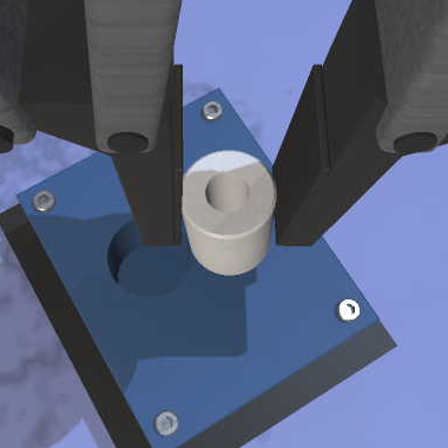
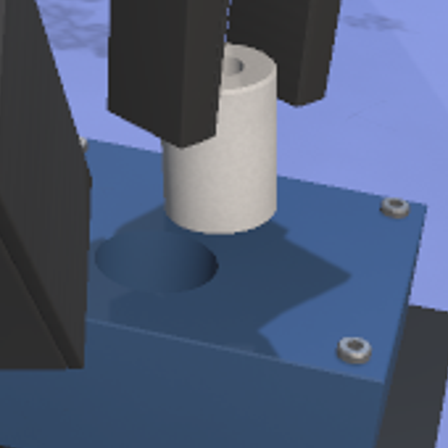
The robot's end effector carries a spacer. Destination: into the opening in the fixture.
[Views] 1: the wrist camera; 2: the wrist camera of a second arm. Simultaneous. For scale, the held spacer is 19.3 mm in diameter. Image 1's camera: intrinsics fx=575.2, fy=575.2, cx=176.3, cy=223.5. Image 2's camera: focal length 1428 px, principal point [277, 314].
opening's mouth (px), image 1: [149, 256]
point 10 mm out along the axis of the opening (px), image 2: [161, 206]
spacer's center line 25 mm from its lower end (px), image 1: [227, 193]
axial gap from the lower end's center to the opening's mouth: 2.3 mm
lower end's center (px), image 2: [220, 204]
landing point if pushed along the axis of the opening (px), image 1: [228, 238]
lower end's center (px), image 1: [229, 236]
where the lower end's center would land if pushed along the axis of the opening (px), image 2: [219, 216]
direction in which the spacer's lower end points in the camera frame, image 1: [0.10, 0.36, 0.93]
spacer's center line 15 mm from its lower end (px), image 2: [218, 125]
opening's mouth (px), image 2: [156, 260]

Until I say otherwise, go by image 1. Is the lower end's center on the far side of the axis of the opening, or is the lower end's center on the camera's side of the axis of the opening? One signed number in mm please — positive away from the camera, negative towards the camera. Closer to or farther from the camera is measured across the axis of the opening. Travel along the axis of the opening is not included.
5.9
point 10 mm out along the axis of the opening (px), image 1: [147, 245]

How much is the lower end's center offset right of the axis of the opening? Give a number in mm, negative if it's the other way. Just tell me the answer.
18.8

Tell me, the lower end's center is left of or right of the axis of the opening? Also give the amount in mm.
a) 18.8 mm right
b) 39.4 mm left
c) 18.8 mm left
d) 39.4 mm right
a

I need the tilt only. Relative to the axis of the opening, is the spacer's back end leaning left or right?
left

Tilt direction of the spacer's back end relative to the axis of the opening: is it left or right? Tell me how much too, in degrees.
left, 6.2°

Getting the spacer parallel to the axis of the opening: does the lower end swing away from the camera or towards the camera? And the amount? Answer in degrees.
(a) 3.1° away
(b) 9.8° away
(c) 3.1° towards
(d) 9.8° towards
a

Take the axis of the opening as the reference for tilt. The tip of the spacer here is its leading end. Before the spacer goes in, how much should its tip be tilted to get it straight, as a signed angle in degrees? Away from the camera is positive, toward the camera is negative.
+3.1°
